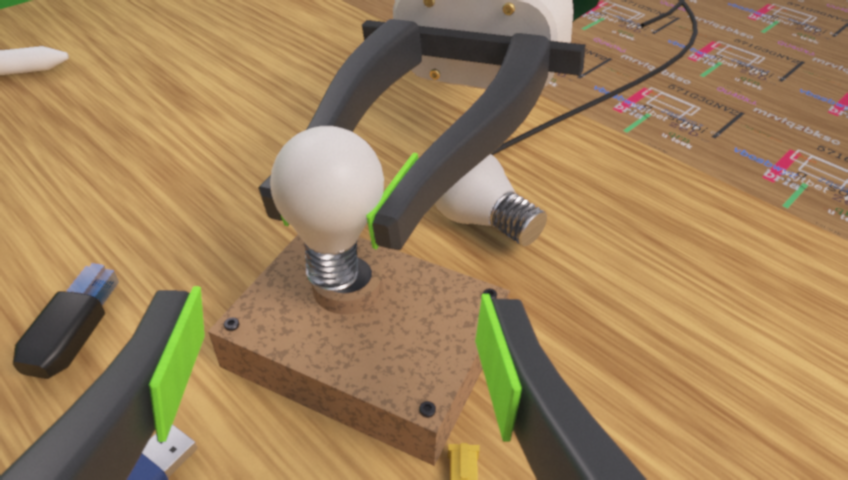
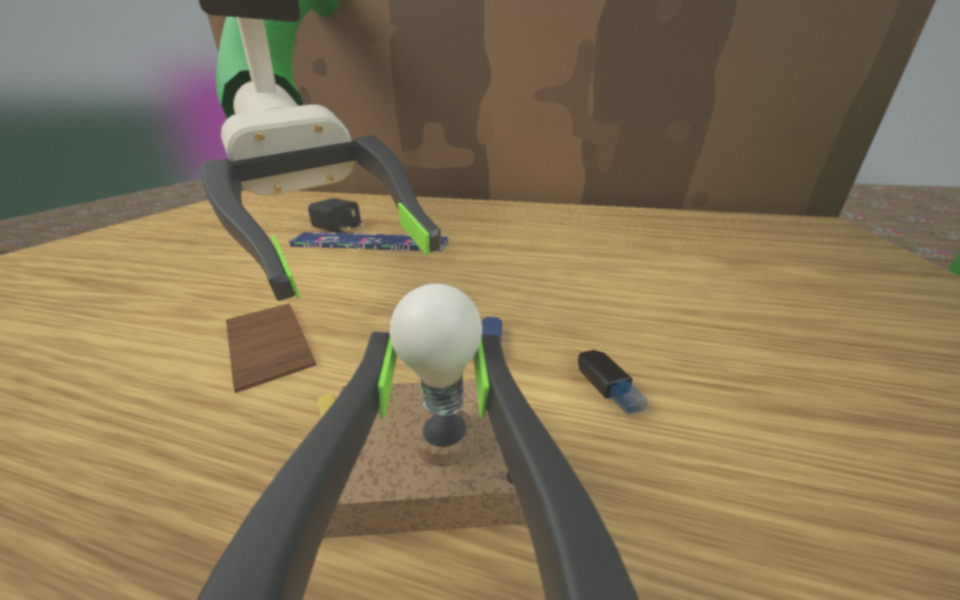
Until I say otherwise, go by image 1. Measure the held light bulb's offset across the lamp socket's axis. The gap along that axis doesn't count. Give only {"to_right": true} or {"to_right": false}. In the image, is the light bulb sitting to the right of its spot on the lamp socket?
{"to_right": false}
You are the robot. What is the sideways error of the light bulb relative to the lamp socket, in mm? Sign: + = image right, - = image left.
-5 mm
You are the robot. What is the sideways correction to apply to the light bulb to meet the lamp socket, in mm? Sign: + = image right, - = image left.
+5 mm
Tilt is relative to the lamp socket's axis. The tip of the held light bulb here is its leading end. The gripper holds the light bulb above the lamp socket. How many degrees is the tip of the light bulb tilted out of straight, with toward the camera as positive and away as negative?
+2°
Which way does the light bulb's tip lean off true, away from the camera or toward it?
Toward
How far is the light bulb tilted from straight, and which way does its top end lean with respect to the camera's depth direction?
2 degrees, top end away from the camera
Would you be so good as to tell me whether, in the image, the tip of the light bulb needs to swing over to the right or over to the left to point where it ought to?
It needs to swing 2° over to the right.
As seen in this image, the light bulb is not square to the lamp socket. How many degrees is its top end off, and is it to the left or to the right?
2 degrees, to the right
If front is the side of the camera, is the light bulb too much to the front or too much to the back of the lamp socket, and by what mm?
Too much to the front, 6 mm.
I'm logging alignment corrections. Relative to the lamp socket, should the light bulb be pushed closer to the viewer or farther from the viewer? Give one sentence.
It should be pushed farther from the viewer.
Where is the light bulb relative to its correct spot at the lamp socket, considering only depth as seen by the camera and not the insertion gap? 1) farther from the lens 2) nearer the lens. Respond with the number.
2
